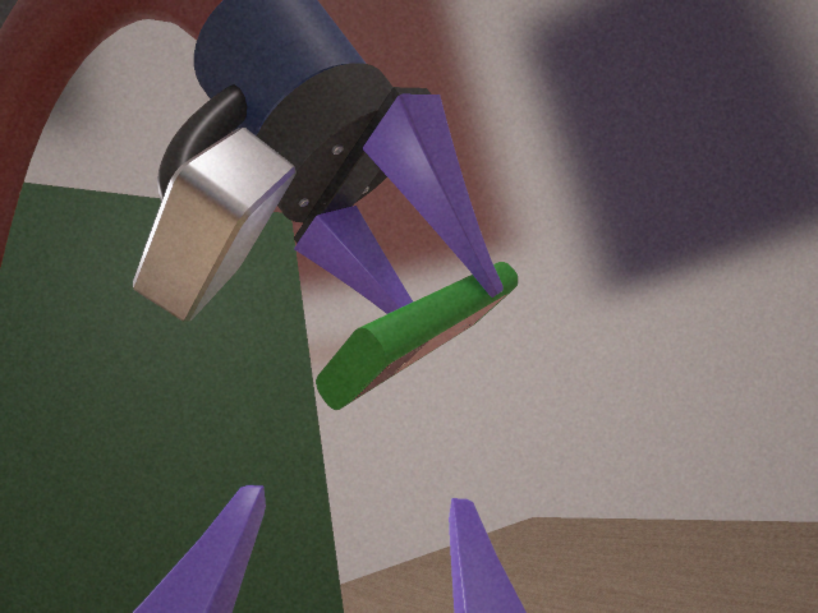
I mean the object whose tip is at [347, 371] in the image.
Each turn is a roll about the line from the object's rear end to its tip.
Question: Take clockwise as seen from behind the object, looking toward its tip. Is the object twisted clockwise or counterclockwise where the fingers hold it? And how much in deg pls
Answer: 5 degrees clockwise
